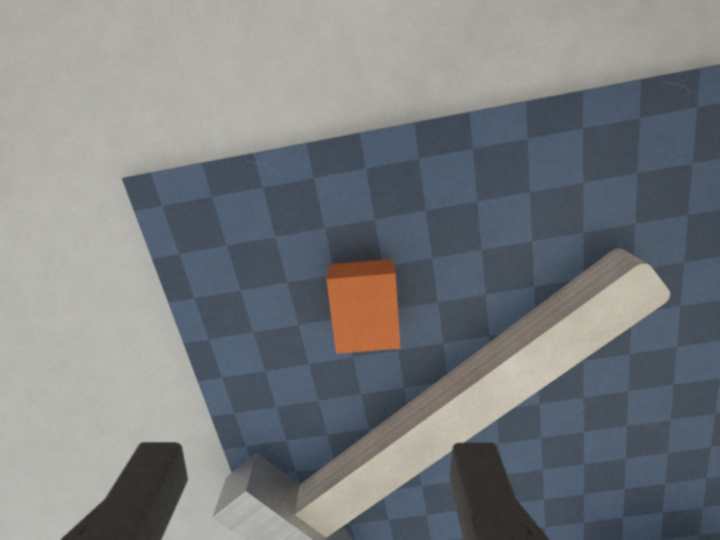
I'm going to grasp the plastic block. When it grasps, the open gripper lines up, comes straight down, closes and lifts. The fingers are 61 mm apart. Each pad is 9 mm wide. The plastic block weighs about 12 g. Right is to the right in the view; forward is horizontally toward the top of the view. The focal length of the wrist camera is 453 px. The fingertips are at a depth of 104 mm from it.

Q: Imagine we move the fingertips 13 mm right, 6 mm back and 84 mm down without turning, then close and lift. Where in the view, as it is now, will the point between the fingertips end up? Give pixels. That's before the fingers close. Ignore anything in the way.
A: (367, 317)

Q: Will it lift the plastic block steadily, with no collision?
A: Yes
